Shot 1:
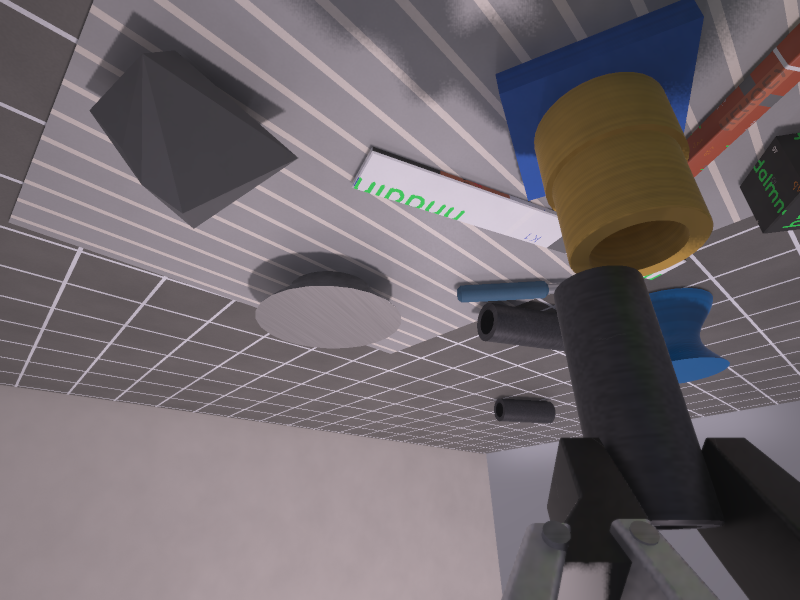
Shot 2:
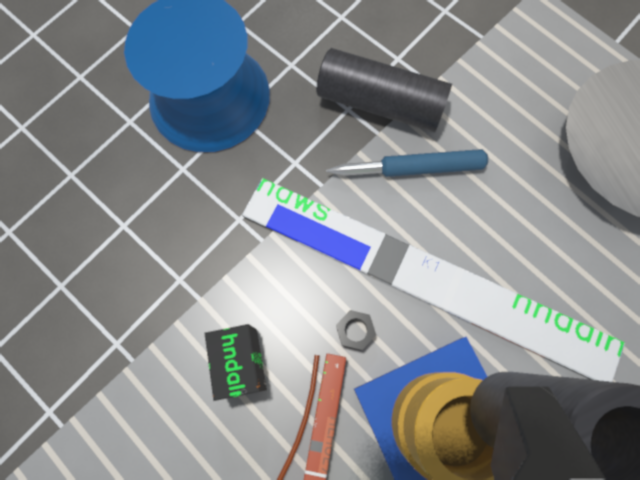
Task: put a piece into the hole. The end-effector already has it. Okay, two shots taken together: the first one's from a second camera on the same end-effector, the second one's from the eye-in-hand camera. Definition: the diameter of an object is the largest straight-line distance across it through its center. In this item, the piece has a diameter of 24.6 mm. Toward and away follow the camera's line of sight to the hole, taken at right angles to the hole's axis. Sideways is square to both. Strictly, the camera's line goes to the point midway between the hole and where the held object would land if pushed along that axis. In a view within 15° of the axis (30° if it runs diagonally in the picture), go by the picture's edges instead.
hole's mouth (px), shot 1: x=637, y=249
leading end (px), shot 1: x=597, y=289
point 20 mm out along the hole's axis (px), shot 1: x=658, y=311
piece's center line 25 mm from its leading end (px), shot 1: x=618, y=368
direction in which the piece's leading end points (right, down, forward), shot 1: [0.00, -0.87, 0.50]
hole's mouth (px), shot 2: x=472, y=437
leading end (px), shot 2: x=509, y=411
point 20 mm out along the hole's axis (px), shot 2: x=490, y=445
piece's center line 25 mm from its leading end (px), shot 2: x=544, y=422
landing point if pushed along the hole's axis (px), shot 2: x=500, y=409
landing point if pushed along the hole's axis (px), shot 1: x=590, y=265

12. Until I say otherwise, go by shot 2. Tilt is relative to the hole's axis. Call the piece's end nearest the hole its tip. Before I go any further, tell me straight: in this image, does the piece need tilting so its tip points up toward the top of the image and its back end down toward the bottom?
No

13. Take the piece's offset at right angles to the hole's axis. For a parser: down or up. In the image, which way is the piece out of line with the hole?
up

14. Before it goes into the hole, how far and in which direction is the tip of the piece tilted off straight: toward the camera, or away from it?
2° toward the camera

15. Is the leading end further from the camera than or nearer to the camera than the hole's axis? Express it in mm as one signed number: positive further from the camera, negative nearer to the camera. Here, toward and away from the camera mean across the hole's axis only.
7.3

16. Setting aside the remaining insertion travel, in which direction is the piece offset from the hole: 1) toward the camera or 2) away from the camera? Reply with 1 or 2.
2

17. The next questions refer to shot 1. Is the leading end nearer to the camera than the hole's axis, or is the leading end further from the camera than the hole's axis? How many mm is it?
1.9 mm further

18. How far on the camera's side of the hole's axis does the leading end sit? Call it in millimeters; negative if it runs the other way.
-1.9
